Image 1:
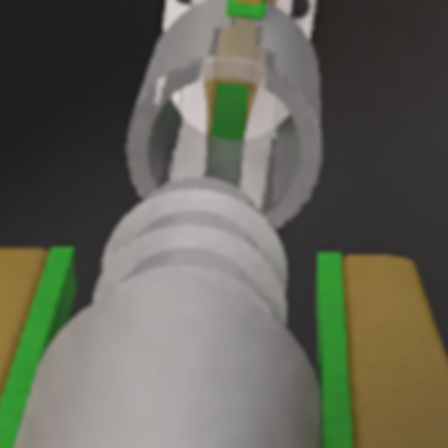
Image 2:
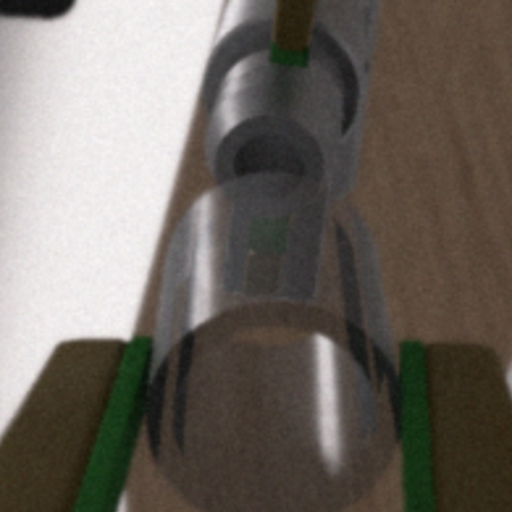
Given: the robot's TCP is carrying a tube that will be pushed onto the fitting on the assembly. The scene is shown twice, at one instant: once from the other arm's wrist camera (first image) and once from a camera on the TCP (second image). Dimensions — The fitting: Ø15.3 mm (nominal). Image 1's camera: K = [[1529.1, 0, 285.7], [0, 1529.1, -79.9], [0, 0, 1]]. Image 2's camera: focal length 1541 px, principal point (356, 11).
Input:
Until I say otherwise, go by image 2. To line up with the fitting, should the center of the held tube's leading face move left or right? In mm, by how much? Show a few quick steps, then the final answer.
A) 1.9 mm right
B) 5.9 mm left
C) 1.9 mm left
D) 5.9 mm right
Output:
Leading end at (271, 270), fitting at (269, 167)
Gap along the axis ≈ 23.4 mm
Pushed straight on, it lands at (285, 178)
Its miss has a component of 17.8 px right
Scale that way ≈ 9.25 px/mm
Offset = 17.8 / 9.25 = 1.9 mm
Final answer: C
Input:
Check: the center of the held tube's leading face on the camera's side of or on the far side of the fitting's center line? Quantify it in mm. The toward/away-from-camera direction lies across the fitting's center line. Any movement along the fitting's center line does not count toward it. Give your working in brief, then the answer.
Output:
Image 2: leading end at (271, 270), fitting at (269, 167)
Image 1: leading end at (224, 151), fitting at (199, 240)
Let g be the gap along the axis, d the offset away from image 2's camera, and s the offset to the right in image 2
s ≈ 1.9 mm
In image 2 it looks 9.4 mm out along the axis: 0.36 g + 0.93 d - 0.01 s = 9.4
In image 1 it looks 9.0 mm out along the axis: 0.45 g + 0.14 d - 0.88 s = 9.0
Solving: g = 23.4 mm, d = 1.1 mm
Final answer: 1.1 mm to the far side
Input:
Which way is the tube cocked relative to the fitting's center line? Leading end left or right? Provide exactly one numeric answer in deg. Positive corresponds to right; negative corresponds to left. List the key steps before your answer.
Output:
Leading end at (271, 270)
20 mm back along its center line: (274, 376)
If it were straight, that would be at (256, 374)
The difference has a component of 17.6 px right
At about 12.34 px/mm, that's 17.6 / 12.34 = 1.4 mm
Its tail end leans asin(1.4 / 20) = 4° that way, so its leading end points left
Final answer: -4
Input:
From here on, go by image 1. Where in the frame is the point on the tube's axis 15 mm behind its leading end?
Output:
(230, 106)
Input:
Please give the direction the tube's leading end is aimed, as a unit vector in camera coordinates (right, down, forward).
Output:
[-0.01, 0.19, -0.98]
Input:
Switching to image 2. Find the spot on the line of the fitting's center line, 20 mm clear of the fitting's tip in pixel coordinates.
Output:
(255, 241)
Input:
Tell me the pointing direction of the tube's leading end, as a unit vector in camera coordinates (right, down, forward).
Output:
[-0.06, -0.27, 0.96]
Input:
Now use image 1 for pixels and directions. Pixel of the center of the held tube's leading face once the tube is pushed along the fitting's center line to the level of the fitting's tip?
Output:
(212, 260)
